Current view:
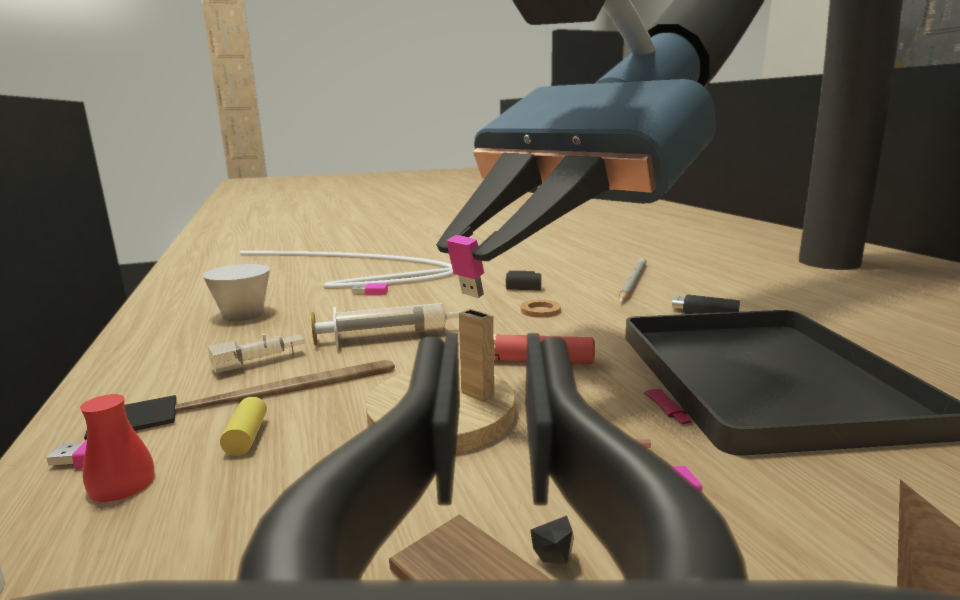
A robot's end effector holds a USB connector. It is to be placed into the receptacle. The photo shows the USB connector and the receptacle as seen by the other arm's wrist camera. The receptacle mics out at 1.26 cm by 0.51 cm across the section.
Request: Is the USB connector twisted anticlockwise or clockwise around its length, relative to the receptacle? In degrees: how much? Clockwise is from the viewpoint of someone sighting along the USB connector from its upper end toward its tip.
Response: 0°

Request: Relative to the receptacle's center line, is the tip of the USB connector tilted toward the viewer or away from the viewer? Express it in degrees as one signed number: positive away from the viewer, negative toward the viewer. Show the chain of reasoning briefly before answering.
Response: If it were straight, the USB connector would be seen about 73° from end-on
It's seen about 62° from end-on
Its upper end leans 73 - 62 = 11° toward the viewer, so its tip points away from the viewer
Answer: +11

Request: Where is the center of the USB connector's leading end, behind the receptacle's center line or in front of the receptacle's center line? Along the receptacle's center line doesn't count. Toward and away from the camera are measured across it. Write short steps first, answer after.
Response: Tip at (472, 294), receptacle at (475, 313)
Gap along the axis ≈ 9.5 mm
Pushed straight in, it lands at (473, 311)
Its miss has a component of 2.2 px away from the viewer
Scale that way ≈ 0.64 px/mm
Offset = 2.2 / 0.64 = 3.4 mm
Answer: Behind

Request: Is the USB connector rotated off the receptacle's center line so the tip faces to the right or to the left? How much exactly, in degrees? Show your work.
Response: Tip at (472, 294)
30 mm back along its center line: (462, 241)
If it were straight, that would be at (471, 236)
The difference has a component of 9.5 px to the left
At about 2.02 px/mm, that's 9.5 / 2.02 = 4.7 mm
Its upper end leans asin(4.7 / 30) = 9° that way, so its tip points to the right
Answer: 9° right

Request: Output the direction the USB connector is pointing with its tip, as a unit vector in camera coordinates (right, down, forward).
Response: [0.16, 0.87, 0.47]

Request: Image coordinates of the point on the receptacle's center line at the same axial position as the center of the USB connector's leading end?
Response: (475, 296)

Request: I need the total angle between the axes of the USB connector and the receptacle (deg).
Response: 14
